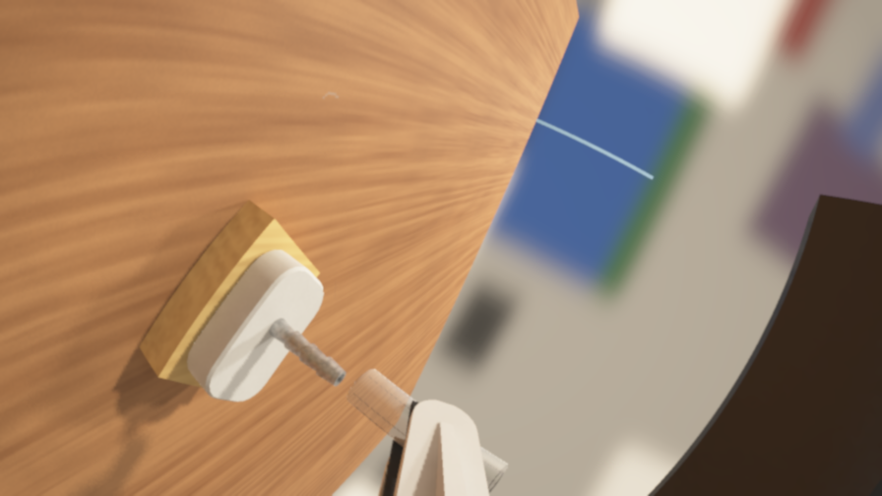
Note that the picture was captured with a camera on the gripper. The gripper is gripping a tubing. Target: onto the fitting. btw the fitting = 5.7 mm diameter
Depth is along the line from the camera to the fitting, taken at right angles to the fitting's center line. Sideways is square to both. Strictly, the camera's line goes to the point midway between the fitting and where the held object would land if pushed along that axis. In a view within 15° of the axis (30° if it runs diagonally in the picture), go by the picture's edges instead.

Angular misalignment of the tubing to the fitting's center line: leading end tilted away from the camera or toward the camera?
Away
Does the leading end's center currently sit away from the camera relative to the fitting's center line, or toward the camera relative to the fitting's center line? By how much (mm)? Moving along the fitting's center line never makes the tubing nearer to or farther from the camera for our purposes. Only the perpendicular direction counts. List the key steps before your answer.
Leading end at (361, 385), fitting at (340, 378)
Gap along the axis ≈ 3.3 mm
Pushed straight on, it lands at (351, 377)
Its miss has a component of 8.2 px away from the camera
Scale that way ≈ 1.2 px/mm
Offset = 8.2 / 1.2 = 6.8 mm
=> Away, 6.8 mm
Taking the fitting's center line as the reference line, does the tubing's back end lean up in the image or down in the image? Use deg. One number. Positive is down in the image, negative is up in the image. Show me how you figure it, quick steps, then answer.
Leading end at (361, 385)
30 mm back along its center line: (456, 457)
If it were straight, that would be at (461, 450)
The difference has a component of 8.9 px down in the image
At about 4.03 px/mm, that's 8.9 / 4.03 = 2.2 mm
Its back end leans asin(2.2 / 30) = 4° that way, so its leading end points up in the image
=> 4
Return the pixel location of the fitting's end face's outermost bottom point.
(334, 386)
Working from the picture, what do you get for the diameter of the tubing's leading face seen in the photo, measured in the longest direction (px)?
42 px
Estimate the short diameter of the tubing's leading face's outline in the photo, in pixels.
14 px
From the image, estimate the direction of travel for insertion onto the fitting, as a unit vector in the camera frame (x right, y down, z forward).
[-0.84, -0.47, 0.26]
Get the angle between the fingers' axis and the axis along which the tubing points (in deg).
63°
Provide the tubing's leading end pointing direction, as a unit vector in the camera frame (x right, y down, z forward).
[-0.80, -0.48, 0.36]
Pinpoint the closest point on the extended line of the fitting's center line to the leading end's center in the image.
(350, 386)
